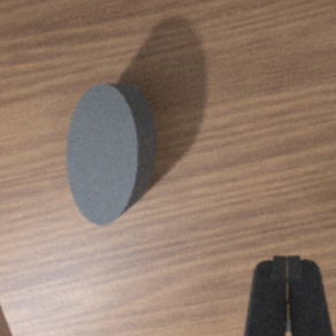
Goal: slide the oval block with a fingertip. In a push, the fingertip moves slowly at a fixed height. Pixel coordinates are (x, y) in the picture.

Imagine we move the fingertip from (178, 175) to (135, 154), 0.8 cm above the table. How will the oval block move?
It slides along with almost no turn.
